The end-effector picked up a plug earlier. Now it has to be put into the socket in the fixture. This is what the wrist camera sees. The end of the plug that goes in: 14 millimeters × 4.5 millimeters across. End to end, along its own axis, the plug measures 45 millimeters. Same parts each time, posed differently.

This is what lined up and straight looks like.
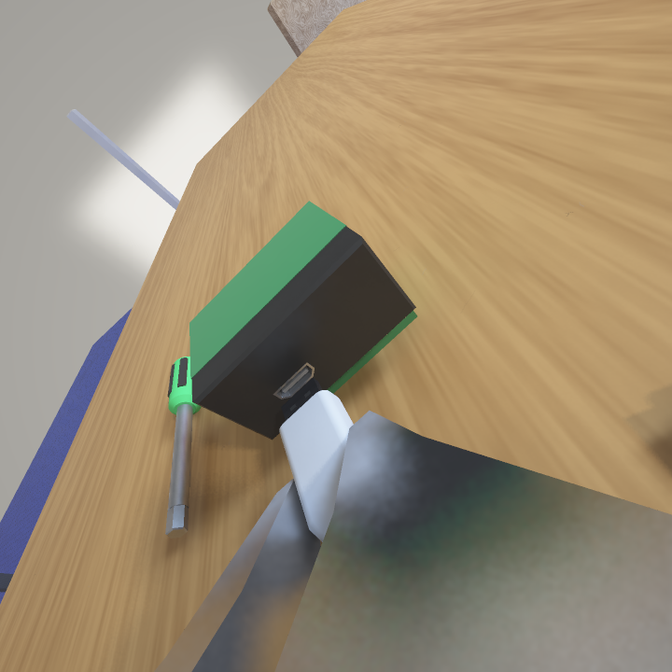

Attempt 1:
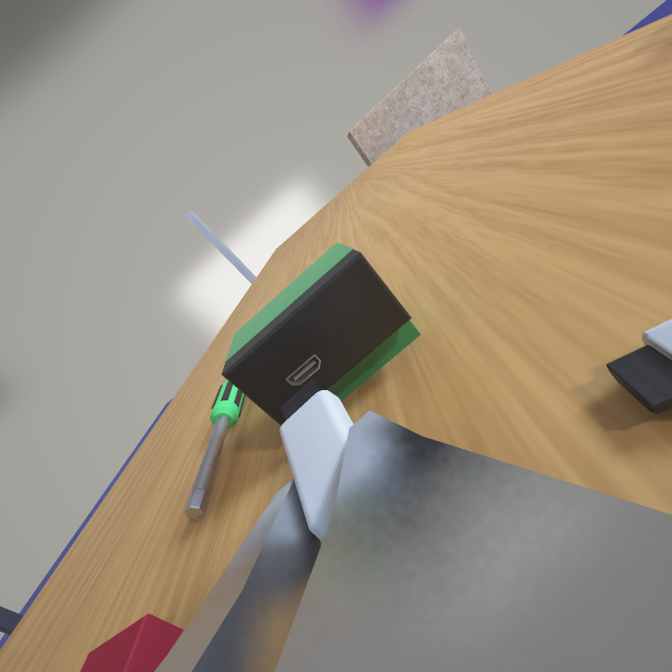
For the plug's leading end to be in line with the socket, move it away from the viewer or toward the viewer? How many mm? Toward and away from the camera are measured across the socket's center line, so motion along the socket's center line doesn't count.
Away, 5 mm
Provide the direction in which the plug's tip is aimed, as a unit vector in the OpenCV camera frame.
[-0.36, -0.51, 0.78]

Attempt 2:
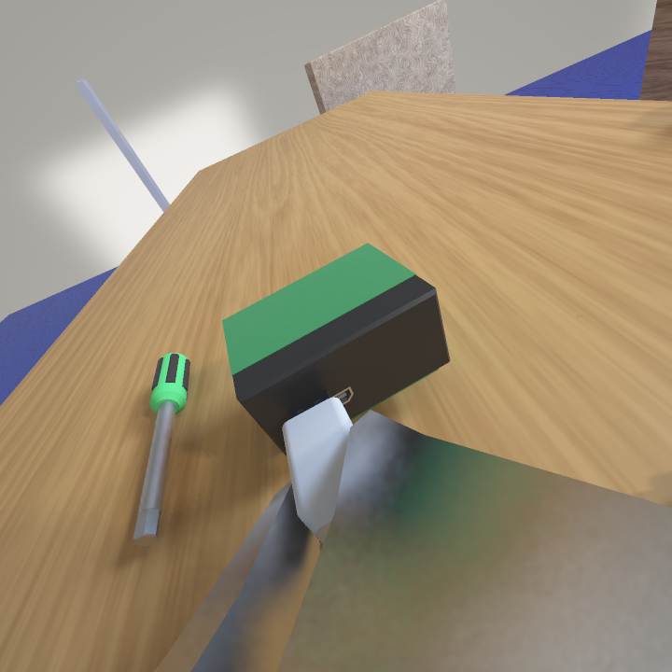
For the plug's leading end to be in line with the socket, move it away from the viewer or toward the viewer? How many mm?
Away, 6 mm
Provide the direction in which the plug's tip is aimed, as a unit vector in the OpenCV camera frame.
[-0.25, -0.37, 0.89]

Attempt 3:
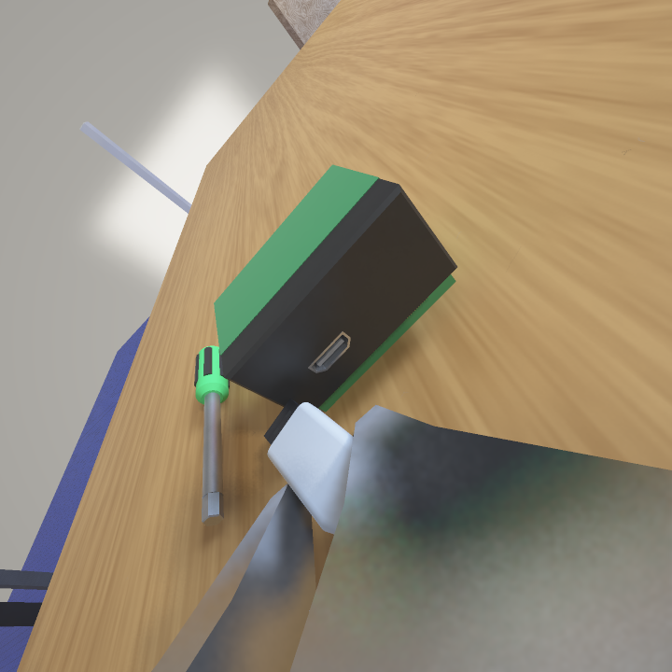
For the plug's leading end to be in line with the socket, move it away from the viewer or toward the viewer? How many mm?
Toward, 14 mm
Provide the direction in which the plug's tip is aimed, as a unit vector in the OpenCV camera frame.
[-0.56, -0.24, 0.80]

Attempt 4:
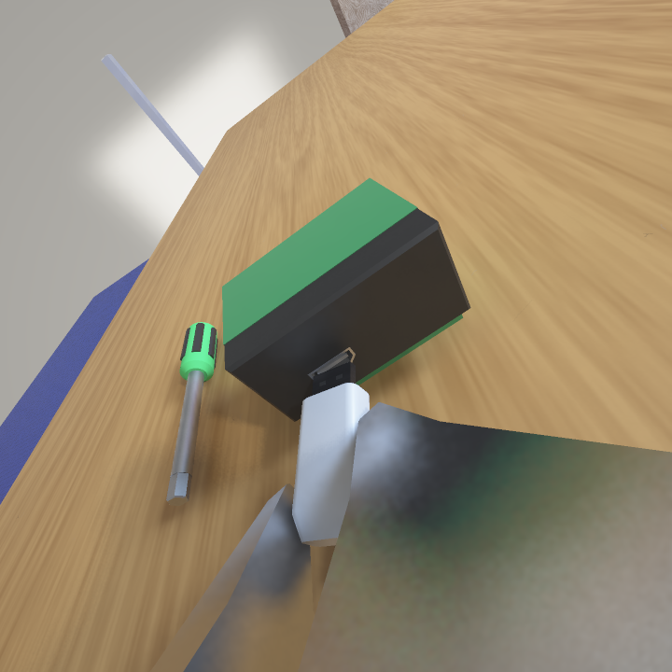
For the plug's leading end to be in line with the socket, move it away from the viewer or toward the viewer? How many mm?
0 mm
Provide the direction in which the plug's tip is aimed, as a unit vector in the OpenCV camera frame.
[0.02, -0.76, 0.65]

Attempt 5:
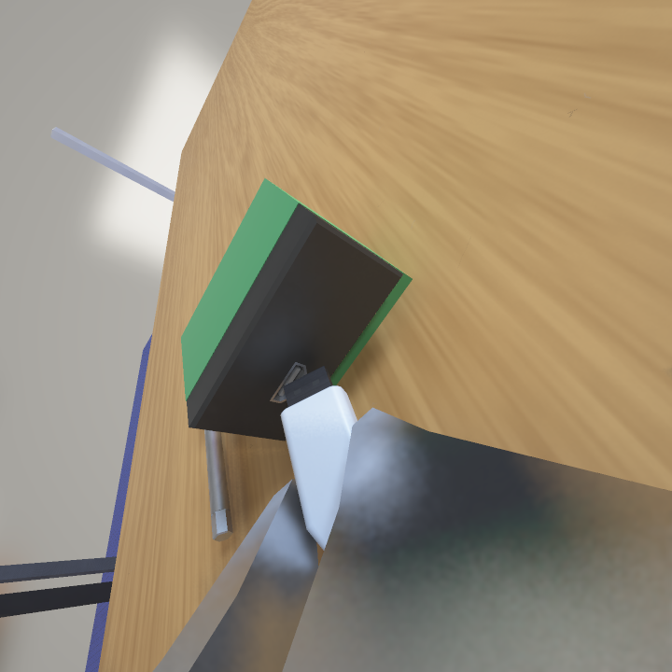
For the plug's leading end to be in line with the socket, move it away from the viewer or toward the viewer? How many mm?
Away, 2 mm
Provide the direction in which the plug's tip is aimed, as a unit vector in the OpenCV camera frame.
[-0.30, -0.72, 0.62]

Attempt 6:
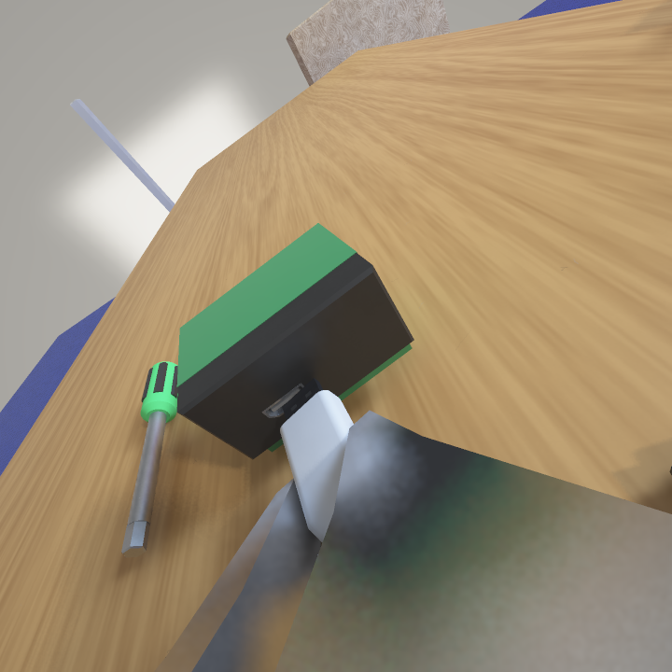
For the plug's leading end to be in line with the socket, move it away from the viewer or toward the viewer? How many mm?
Away, 2 mm
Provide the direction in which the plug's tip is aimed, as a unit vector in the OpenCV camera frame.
[-0.34, -0.50, 0.79]

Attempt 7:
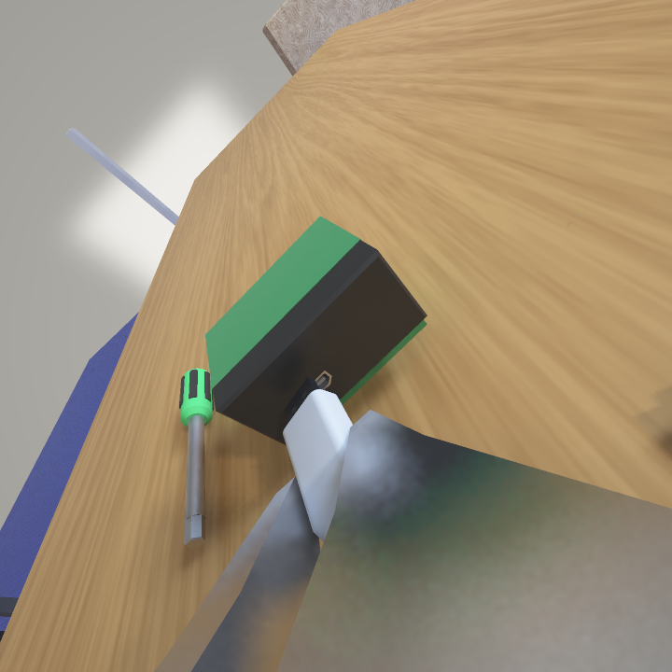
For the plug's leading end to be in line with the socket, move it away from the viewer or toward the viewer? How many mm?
Away, 6 mm
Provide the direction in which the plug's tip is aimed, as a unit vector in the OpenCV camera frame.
[-0.36, -0.51, 0.78]
